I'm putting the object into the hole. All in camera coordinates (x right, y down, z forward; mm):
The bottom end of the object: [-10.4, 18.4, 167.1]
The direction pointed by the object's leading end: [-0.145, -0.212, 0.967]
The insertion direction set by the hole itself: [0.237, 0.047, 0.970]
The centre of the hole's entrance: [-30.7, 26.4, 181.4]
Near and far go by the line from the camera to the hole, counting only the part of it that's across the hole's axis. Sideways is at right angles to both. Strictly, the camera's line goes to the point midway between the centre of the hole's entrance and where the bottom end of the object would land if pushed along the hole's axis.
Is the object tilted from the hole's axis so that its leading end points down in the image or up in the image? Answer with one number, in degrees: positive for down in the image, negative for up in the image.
-19
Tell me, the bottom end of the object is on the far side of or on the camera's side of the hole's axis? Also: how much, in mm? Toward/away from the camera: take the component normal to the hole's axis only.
Camera's side, 24.2 mm
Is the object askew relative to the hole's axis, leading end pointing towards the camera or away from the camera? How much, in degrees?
Away, 19 degrees
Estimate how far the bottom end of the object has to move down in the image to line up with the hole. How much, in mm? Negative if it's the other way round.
1.9
